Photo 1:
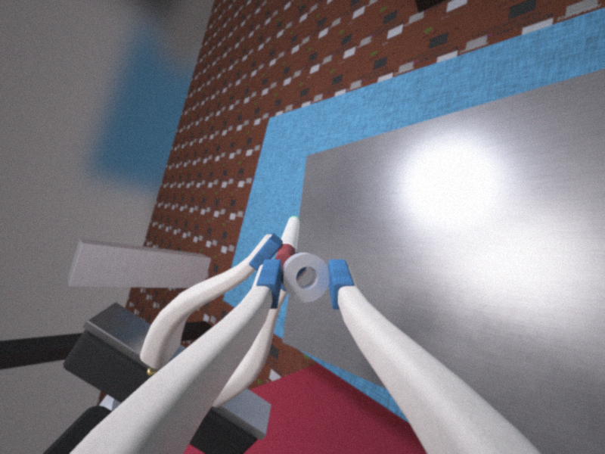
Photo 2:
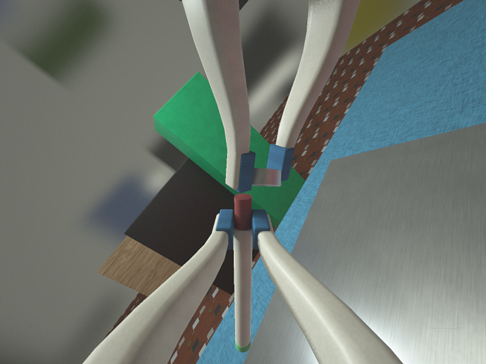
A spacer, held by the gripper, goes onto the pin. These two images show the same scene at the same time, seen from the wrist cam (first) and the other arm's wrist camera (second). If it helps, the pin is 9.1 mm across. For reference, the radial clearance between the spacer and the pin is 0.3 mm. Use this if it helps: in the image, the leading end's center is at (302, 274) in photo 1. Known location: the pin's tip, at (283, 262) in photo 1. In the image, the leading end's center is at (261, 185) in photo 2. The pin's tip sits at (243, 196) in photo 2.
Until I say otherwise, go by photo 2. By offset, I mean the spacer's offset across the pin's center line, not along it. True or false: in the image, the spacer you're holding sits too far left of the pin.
False
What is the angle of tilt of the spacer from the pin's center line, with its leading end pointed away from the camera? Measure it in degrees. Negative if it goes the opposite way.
-20
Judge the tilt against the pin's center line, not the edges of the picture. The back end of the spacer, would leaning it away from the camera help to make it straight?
No
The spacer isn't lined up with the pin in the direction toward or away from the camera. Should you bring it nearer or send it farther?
Nearer
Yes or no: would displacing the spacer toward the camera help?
Yes
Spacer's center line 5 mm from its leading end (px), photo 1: (305, 276)
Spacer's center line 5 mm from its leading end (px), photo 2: (261, 176)
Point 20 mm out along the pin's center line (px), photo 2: (243, 158)
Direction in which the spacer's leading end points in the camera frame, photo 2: [-0.05, 1.00, -0.05]
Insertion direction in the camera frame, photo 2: [0.00, 0.96, 0.30]
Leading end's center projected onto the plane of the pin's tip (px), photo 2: (260, 194)
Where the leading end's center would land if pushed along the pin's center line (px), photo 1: (302, 270)
